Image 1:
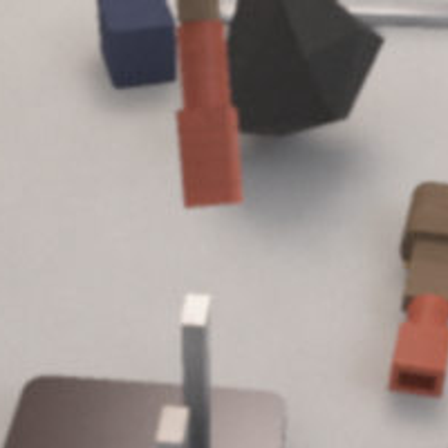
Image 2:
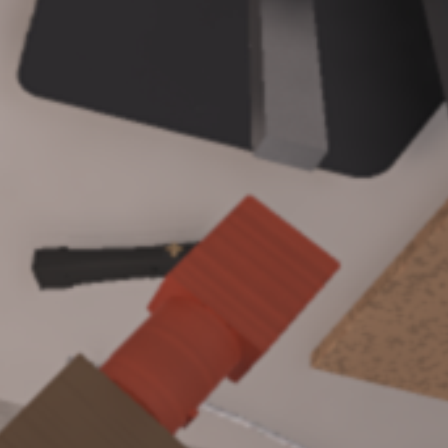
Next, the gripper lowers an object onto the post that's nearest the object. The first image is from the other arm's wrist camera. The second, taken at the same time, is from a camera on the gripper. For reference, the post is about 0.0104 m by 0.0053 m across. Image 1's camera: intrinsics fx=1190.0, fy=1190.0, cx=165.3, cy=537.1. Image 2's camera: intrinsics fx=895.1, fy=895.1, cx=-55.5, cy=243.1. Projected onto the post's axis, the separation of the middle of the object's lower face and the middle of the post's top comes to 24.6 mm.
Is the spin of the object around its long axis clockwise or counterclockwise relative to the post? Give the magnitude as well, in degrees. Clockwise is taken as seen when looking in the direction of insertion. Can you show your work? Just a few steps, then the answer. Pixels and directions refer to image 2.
Across its leading end, its midline runs from (235, 211) to (326, 282)
Matched to the post, that would run from (235, 211) to (326, 282)
So it's rolled about 0°
=> 0 degrees
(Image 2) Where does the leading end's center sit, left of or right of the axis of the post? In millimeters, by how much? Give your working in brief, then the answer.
Leading end at (280, 246), post at (289, 153)
Gap along the axis ≈ 24.6 mm
Pushed straight on, it lands at (274, 131)
Its miss has a component of 13.7 px left
Scale that way ≈ 6.51 px/mm
Offset = 13.7 / 6.51 = 2.1 mm
=> 2.1 mm left
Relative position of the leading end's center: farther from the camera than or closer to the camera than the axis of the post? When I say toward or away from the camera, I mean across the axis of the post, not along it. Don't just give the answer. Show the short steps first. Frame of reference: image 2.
Image 2: leading end at (280, 246), post at (289, 153)
Image 1: leading end at (214, 205), post at (195, 309)
Let g be the gap along the axis, d the offset away from image 2's camera, and s the offset to the right in image 2
s ≈ -2.1 mm
In image 2 it looks 13.3 mm out along the axis: 0.7 g + 0.72 d + 0.01 s = 13.3
In image 1 it looks 21.7 mm out along the axis: 0.79 g - 0.2 d - 0.58 s = 21.7
Solving: g = 24.6 mm, d = -5.4 mm
=> Closer
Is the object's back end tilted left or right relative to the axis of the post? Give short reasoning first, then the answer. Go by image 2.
Leading end at (280, 246)
30 mm back along its center line: (155, 379)
If it were straight, that would be at (289, 429)
The difference has a component of 131.4 px left
At about 8.11 px/mm, that's 131.4 / 8.11 = 16.2 mm
Its back end leans asin(16.2 / 30) = 33° that way, so its leading end points right
=> Left
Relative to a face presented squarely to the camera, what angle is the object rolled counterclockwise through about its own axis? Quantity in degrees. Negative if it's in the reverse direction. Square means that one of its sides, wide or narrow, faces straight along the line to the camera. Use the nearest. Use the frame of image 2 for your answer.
3
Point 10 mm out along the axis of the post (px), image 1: (194, 273)
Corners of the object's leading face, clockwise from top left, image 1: (183, 208), (194, 207), (243, 203), (235, 203)
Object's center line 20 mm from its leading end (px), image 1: (206, 107)
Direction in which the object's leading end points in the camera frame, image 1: [0.09, 0.96, 0.26]
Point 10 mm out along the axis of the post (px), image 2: (292, 197)
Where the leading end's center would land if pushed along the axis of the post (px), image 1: (214, 298)
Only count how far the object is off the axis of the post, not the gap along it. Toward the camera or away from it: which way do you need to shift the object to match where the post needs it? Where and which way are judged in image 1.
Toward
